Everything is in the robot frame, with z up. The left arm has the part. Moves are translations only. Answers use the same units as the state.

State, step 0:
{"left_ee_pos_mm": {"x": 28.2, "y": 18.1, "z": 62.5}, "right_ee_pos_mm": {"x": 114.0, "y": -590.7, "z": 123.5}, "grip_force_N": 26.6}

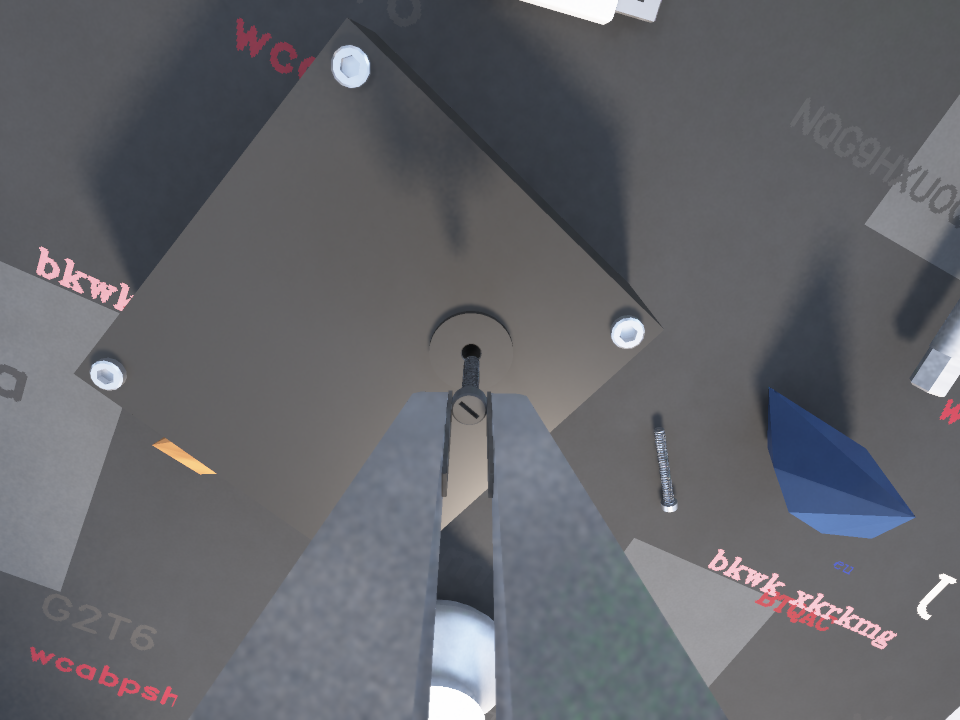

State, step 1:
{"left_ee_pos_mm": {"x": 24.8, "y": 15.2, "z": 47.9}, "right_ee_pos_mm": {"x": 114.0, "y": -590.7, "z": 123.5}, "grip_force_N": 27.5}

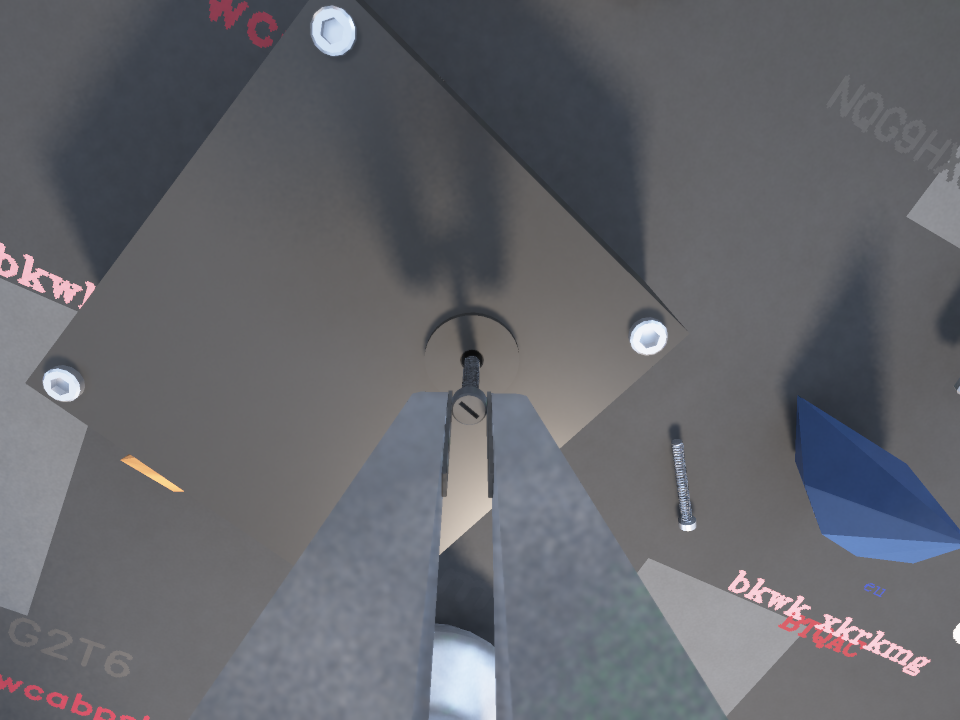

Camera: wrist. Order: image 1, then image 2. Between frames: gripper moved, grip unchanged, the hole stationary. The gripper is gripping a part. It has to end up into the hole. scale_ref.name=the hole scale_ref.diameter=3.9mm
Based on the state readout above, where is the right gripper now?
{"x": 114.0, "y": -590.7, "z": 123.5}
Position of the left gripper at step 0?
{"x": 28.2, "y": 18.1, "z": 62.5}
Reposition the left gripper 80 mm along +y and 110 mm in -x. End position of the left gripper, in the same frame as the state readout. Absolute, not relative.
{"x": -85.2, "y": 95.2, "z": 47.9}
